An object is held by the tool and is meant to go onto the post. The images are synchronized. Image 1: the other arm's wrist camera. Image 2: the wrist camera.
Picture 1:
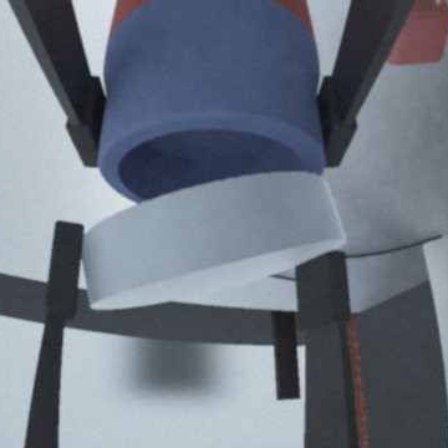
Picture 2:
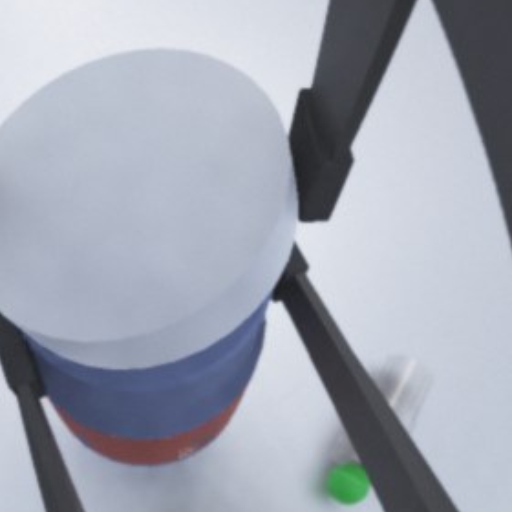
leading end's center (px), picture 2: [138, 216]
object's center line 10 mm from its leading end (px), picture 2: [121, 187]
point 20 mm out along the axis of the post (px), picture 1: [211, 260]
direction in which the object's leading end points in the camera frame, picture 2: [0.29, 0.52, 0.80]
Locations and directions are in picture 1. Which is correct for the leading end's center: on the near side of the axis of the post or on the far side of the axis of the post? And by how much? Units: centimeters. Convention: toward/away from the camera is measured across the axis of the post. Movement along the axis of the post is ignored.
far side, 0.30 cm
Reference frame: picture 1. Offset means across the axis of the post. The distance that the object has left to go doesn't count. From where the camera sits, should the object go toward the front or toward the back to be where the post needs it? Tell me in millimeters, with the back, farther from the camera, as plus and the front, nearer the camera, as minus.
-3.0 mm
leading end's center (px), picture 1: [205, 223]
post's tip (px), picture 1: [211, 178]
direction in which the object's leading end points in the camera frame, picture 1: [-0.25, -0.89, 0.38]
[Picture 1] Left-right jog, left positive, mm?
-1.4 mm
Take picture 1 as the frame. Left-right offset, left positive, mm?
1.4 mm
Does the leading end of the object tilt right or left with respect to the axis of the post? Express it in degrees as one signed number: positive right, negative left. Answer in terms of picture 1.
-14
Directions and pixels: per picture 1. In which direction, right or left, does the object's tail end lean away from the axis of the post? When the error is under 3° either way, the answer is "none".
right
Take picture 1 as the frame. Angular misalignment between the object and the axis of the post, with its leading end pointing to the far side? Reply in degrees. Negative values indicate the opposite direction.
-6
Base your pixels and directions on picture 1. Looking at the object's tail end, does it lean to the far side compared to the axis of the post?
yes
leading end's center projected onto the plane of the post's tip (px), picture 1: [205, 184]
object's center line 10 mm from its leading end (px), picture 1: [216, 263]
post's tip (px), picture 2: [138, 257]
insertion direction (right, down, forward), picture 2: [0.02, 0.54, 0.84]
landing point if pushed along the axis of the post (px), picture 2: [139, 242]
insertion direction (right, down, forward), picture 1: [0.00, -0.87, 0.49]
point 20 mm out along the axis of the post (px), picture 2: [135, 203]
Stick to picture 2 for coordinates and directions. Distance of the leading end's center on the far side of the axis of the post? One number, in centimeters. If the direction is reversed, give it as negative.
0.33
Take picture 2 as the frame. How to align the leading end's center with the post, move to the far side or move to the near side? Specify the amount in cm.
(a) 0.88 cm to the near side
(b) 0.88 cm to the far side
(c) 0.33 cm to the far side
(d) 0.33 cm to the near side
d
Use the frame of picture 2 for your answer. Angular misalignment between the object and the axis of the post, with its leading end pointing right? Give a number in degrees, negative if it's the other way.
16
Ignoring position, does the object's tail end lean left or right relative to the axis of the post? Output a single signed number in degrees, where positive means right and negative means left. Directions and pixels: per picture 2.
-16
